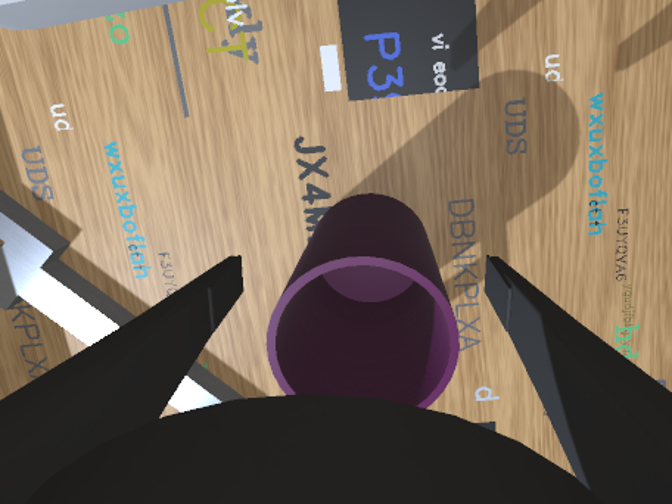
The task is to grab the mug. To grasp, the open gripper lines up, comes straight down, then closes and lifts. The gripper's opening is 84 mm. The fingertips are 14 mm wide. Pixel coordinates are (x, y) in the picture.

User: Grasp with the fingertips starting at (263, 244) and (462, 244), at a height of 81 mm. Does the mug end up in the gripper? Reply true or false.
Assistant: false
